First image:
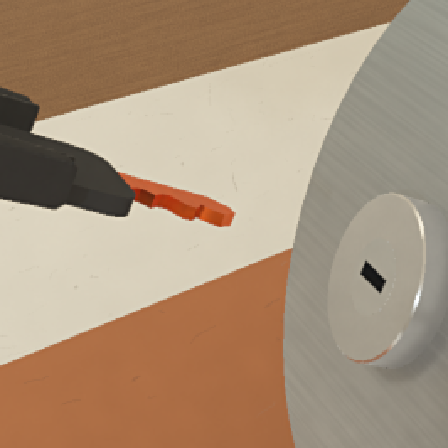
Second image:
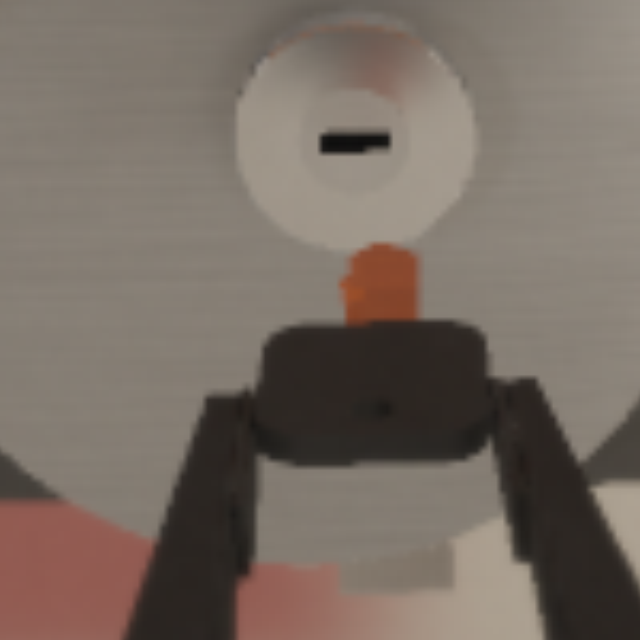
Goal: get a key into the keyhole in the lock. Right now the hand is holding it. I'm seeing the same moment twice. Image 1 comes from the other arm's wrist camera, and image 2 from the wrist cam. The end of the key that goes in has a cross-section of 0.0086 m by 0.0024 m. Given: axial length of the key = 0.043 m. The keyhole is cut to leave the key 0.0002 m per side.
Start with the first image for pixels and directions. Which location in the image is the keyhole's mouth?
(373, 277)

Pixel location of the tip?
(230, 216)

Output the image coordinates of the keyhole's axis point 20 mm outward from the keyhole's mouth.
(276, 254)

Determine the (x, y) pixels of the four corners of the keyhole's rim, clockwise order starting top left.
(365, 260), (386, 280), (380, 294), (360, 274)

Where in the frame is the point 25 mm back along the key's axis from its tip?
(89, 178)

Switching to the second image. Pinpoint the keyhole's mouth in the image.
(354, 142)

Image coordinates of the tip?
(382, 253)

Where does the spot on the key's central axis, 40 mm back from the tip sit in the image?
(371, 434)

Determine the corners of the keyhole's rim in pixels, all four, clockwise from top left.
(319, 132), (388, 130), (389, 151), (320, 153)

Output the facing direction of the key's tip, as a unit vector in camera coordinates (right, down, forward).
[-0.08, -0.28, 0.96]

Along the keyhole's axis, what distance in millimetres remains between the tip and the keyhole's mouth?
28.9 mm

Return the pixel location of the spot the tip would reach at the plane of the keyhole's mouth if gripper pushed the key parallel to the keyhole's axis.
(382, 166)

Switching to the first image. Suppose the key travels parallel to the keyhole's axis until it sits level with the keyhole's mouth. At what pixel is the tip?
(372, 252)

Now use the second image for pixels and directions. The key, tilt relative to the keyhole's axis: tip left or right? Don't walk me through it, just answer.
right

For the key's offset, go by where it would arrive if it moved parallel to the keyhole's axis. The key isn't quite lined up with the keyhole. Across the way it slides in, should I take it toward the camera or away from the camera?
toward

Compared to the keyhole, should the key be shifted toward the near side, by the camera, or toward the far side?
Toward the near side, 3.2 mm.

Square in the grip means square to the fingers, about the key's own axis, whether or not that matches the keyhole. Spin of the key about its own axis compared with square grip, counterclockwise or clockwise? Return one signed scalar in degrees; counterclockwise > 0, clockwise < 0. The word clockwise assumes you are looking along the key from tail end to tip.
0

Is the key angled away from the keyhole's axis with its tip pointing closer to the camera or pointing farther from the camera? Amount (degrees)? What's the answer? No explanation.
closer, 2°

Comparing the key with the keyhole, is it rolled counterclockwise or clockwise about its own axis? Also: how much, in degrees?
0°

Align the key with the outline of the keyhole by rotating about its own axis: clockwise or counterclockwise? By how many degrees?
0°

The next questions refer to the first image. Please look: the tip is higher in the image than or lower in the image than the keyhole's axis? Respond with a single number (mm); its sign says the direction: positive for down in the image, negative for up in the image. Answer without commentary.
-4.3

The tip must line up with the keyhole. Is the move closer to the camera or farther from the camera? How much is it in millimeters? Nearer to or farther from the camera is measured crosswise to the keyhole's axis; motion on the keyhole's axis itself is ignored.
closer, 2.3 mm

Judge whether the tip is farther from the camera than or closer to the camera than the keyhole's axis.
farther
